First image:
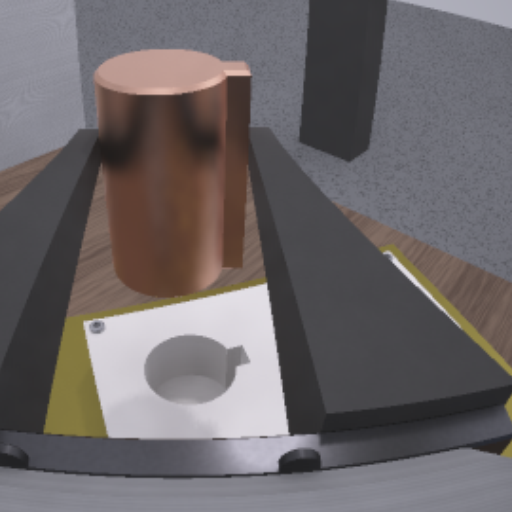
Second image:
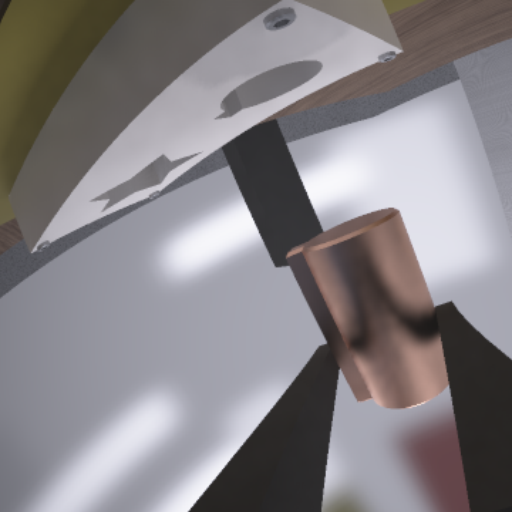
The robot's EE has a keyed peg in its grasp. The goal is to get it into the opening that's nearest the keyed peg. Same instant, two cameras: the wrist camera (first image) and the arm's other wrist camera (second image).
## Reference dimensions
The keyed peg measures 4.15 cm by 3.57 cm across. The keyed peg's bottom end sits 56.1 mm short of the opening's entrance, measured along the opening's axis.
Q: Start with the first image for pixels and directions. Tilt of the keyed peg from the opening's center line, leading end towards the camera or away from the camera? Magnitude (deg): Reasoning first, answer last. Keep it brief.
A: If it were straight, the keyed peg would be seen about 50° from end-on
It's seen about 50° from end-on
Its tail end leans 50 - 50 = 0°
=> 0 degrees
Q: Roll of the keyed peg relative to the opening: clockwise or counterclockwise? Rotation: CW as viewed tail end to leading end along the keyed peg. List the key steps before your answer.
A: Across its leading end, its midline runs from (109, 262) to (228, 262)
Matched to the opening, that would run from (109, 273) to (225, 251)
So it's rolled about 17° clockwise
=> Clockwise
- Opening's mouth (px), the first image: (190, 367)
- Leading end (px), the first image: (168, 262)
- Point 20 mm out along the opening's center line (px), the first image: (189, 334)
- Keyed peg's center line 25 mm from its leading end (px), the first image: (165, 198)
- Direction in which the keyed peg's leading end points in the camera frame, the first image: [0.00, 0.89, 0.47]
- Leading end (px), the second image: (348, 226)
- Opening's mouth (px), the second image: (271, 86)
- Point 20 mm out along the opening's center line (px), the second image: (292, 137)
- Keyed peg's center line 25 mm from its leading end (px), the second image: (375, 290)
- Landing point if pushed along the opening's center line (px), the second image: (287, 77)
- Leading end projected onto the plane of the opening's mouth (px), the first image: (174, 370)
